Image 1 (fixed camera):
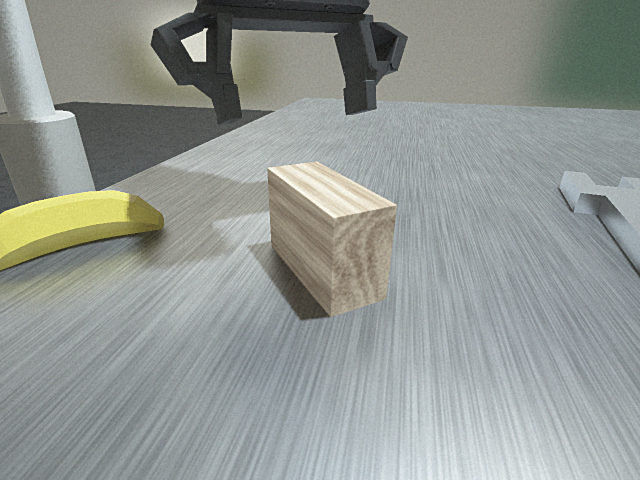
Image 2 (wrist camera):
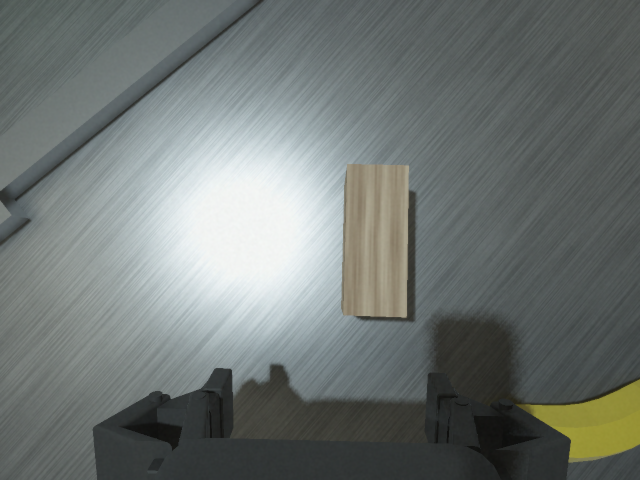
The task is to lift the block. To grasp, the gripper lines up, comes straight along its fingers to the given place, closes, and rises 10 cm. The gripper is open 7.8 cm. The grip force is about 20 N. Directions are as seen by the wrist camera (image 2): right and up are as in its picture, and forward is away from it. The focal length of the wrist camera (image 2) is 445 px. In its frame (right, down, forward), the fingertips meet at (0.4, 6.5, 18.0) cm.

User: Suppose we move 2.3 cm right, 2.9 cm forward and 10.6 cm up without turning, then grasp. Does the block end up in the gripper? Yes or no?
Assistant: Yes

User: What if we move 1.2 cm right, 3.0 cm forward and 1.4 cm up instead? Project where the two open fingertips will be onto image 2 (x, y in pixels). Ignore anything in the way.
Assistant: (270, 346) and (435, 349)

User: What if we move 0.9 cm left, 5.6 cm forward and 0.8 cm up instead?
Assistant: (236, 345) and (383, 348)

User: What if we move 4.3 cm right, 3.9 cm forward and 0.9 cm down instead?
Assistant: (335, 389) and (494, 392)

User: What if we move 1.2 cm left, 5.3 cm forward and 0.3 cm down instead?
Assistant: (230, 368) and (379, 371)

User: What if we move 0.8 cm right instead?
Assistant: (253, 398) and (446, 402)

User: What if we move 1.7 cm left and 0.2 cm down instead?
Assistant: (190, 403) and (382, 407)

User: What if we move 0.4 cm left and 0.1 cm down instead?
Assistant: (223, 401) and (415, 405)
